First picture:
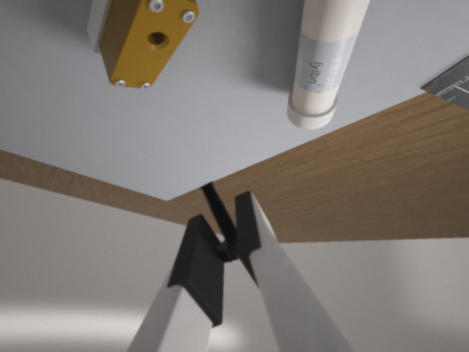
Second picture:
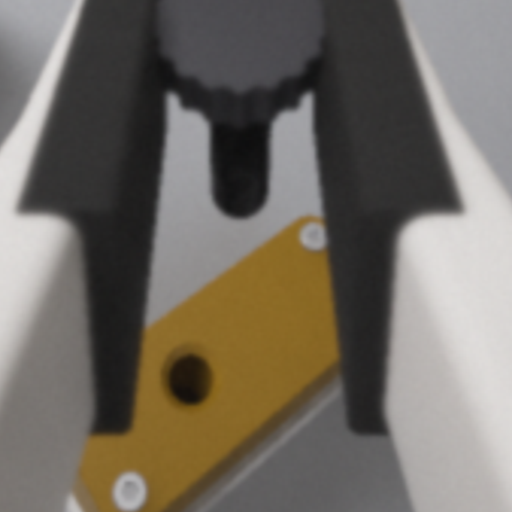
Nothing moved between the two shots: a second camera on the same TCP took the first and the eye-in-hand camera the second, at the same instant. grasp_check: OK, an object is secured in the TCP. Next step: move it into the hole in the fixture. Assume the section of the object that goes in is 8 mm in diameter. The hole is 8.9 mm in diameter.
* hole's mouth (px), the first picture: (157, 41)
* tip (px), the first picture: (205, 184)
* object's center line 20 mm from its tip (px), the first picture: (224, 221)
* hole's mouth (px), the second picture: (191, 376)
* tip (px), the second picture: (240, 193)
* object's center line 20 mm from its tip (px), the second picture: (240, 103)
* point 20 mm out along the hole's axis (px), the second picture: (204, 339)
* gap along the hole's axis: 75.3 mm
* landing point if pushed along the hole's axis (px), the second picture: (182, 376)
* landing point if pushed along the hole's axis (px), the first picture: (160, 39)
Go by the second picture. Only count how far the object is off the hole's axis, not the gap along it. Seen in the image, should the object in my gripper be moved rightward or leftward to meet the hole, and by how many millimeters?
Rightward, 1.8 mm
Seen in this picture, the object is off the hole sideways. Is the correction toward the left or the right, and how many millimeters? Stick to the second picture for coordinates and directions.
Toward the right, 1.8 mm
